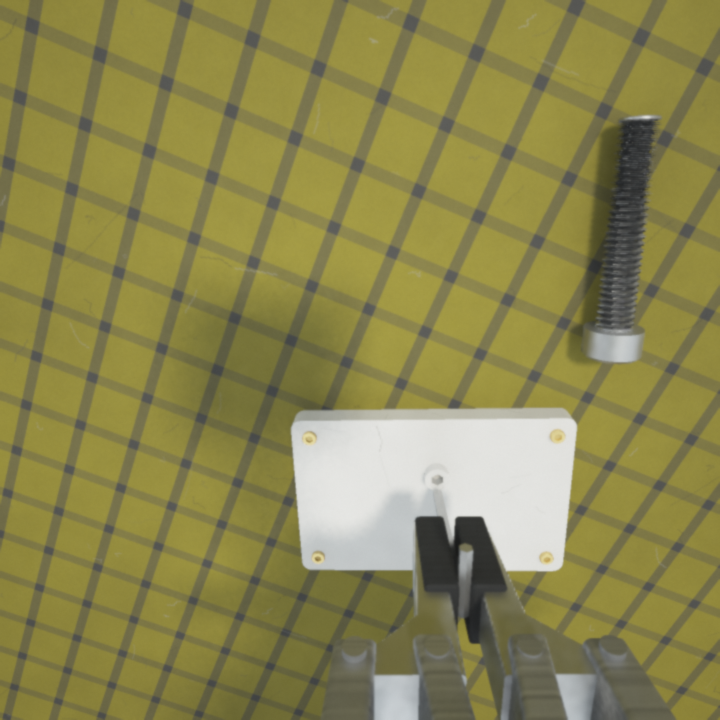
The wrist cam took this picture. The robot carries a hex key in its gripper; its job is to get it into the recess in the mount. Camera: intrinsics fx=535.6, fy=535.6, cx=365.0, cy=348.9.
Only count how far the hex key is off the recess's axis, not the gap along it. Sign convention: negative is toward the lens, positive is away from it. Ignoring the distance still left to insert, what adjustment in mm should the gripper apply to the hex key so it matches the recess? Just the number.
-4
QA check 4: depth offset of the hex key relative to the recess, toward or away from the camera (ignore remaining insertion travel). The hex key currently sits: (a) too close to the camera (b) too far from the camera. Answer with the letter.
b
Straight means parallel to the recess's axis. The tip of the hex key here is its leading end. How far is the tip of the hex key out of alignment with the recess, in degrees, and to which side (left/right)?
2 degrees, left
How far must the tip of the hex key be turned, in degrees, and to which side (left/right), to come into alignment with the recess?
2 degrees, right
